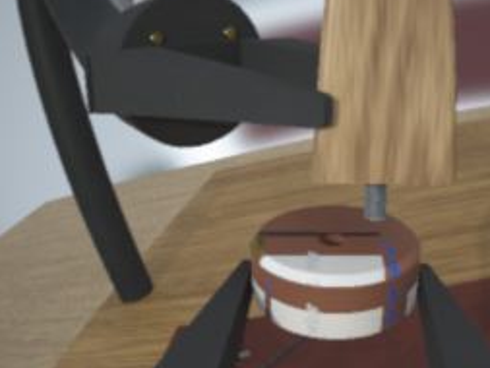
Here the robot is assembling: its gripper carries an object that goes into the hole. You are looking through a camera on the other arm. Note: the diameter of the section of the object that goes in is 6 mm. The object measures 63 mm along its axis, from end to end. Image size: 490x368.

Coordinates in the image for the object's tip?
[375, 216]

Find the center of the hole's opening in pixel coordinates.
[333, 238]

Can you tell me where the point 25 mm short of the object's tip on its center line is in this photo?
[379, 120]

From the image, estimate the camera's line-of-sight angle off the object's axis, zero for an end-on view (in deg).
67 degrees

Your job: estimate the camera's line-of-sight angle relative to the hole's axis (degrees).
64 degrees

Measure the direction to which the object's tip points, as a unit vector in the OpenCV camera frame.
[-0.01, 0.92, 0.39]

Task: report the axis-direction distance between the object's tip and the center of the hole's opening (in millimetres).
3.6 mm

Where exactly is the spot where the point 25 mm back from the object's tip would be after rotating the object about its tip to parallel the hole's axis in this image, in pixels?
[379, 120]

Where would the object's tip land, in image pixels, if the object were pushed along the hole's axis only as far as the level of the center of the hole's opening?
[374, 229]

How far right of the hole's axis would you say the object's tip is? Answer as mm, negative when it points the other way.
10.3

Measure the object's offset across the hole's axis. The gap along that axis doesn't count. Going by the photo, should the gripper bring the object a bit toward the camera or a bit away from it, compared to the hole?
A bit toward the camera, 6.6 mm.

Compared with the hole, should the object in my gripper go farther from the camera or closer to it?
It should go closer to the camera.

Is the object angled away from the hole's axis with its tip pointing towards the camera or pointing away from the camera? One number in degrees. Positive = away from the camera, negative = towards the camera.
0
